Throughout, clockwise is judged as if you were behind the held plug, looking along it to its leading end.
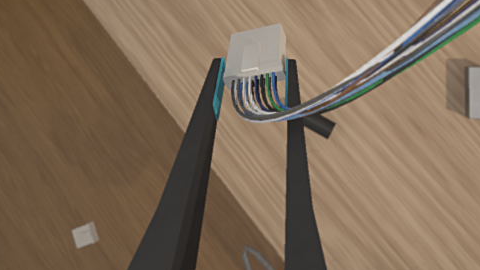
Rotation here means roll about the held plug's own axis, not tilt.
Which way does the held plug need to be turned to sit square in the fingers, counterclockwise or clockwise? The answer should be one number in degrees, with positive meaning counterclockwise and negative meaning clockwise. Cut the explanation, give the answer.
-17.8
